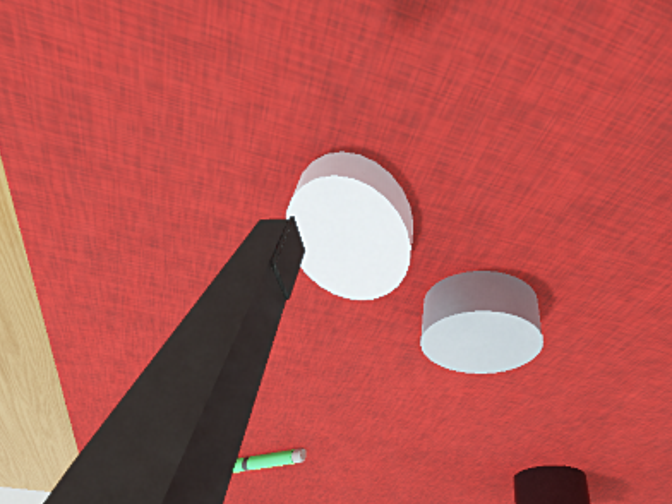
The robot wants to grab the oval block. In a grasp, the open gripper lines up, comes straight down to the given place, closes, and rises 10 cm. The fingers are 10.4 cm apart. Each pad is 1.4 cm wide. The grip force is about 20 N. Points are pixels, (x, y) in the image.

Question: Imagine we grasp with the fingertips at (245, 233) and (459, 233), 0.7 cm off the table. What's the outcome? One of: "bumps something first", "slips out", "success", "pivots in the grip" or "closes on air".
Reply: success
